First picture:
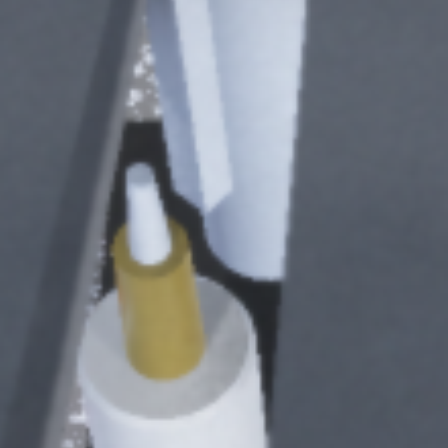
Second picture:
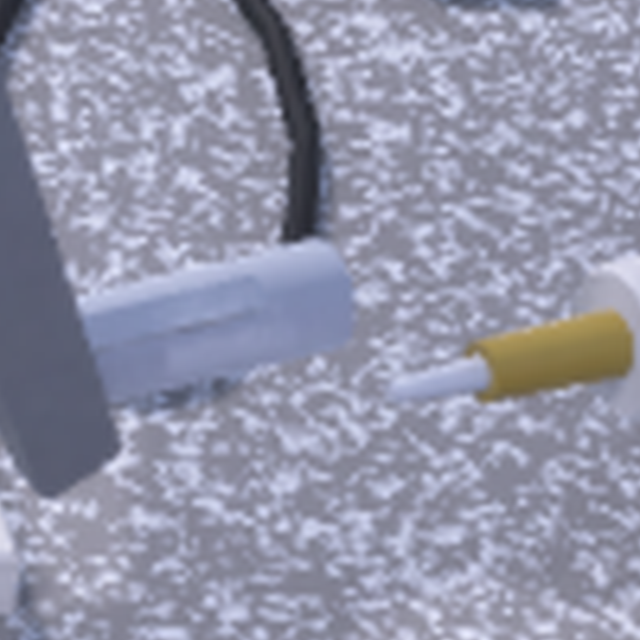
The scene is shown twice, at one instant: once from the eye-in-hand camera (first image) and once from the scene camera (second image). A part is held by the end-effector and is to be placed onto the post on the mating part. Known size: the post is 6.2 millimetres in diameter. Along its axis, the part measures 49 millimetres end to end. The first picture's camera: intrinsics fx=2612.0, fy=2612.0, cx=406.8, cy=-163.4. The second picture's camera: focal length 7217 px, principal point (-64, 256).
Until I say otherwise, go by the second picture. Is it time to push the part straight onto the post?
Not yet. Shift the part 0.9 cm down in the image and 0.5 cm towards the camera. Then guide it straight on.
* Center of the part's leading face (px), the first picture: (274, 223)
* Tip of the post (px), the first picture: (139, 174)
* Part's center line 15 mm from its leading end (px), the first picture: (259, 90)
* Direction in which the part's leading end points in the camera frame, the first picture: [0.03, 0.68, 0.73]
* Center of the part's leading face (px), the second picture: (327, 293)
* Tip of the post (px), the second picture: (388, 393)
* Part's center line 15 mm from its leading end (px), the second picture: (179, 329)
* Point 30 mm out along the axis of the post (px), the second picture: (84, 460)
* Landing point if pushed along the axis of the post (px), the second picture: (335, 291)
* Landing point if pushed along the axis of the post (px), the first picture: (275, 229)

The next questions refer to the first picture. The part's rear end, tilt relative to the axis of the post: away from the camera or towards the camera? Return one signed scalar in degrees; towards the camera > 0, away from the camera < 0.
-1

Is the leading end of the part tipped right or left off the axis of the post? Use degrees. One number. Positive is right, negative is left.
1
